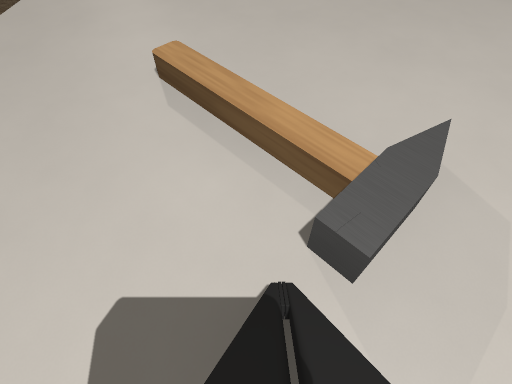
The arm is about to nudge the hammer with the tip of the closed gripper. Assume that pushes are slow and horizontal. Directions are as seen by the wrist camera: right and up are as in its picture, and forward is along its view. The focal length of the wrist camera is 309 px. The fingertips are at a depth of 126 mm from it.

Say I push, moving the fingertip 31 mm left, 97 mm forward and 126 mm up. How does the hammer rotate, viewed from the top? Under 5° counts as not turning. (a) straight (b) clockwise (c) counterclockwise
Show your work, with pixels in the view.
The push goes from [281, 287] to [227, 71].
In the view, it goes mostly up.
The center of mass is at [366, 185]. Projected to the push's height, it's at [362, 193].
The push's line passes left of the center of mass.
Pushing up, left of the center of mass, turns it clockwise.
Answer: b
